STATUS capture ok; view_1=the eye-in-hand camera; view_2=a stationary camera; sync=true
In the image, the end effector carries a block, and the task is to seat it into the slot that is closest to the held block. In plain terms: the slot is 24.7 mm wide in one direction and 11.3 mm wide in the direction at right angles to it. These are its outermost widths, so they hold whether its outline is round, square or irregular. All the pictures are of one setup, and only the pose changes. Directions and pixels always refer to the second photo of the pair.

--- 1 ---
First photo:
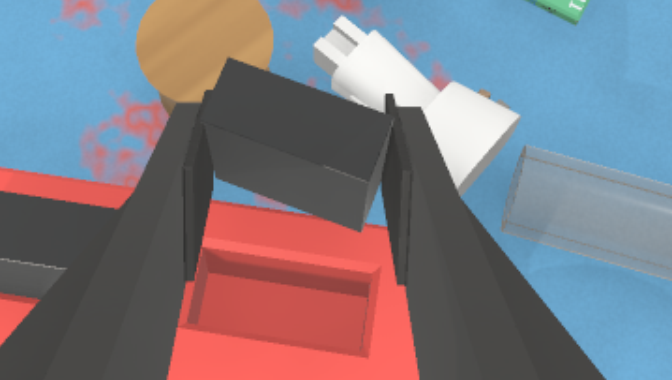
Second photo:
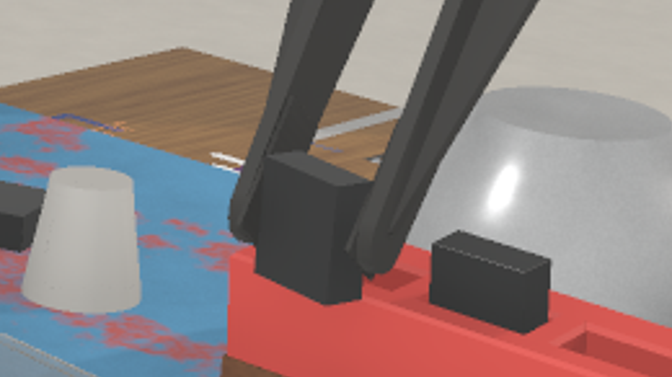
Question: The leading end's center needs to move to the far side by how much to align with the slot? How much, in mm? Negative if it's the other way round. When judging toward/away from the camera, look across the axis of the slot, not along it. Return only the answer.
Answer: 14.4
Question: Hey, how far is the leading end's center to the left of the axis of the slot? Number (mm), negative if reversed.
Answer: 10.6
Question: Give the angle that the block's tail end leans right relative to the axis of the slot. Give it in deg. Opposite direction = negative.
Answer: 4
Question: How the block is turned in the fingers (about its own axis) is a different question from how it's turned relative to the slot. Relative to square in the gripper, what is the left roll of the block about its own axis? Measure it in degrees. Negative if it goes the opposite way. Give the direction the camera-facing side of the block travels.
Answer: 20
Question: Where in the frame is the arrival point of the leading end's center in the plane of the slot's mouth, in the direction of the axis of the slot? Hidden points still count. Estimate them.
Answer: [306, 290]
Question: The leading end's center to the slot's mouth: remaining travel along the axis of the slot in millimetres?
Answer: 0.9 mm

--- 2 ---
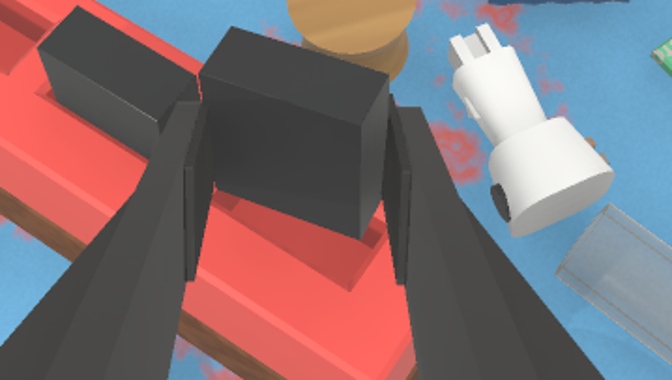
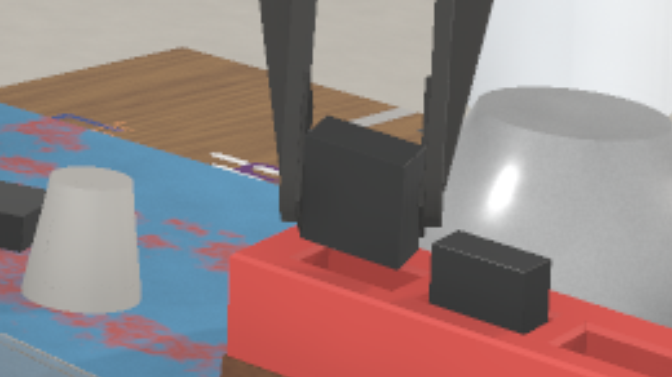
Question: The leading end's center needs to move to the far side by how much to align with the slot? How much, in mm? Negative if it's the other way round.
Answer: 0.6
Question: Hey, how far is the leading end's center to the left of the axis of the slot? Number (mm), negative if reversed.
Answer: 0.3
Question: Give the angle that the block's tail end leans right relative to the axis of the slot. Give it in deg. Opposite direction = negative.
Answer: 1
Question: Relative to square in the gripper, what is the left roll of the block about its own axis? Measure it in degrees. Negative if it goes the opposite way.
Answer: 24
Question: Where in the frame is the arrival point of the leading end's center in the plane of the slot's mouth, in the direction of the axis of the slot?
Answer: [358, 265]
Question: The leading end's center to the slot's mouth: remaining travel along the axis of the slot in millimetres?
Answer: 4.8 mm
